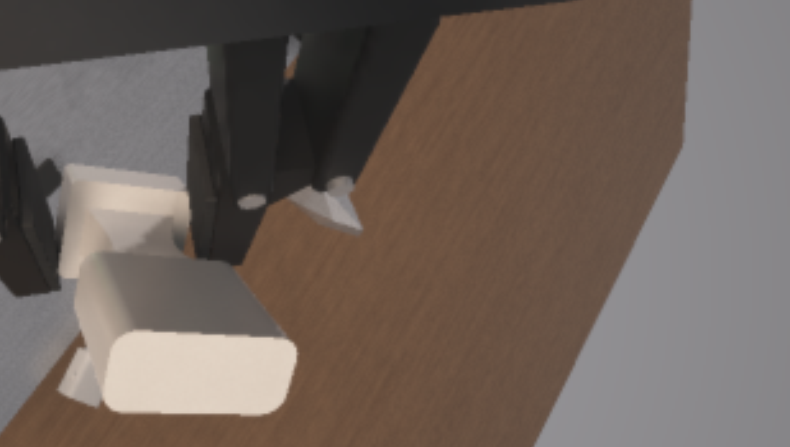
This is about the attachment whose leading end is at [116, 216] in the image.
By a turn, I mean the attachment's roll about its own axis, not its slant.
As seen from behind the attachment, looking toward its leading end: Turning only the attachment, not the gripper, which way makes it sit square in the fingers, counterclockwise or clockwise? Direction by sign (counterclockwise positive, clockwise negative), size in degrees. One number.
17.7
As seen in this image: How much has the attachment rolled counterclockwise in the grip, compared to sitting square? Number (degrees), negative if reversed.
-17.7
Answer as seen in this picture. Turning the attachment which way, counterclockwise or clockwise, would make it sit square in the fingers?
counterclockwise
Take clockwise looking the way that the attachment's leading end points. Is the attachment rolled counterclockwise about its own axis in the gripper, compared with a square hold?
no
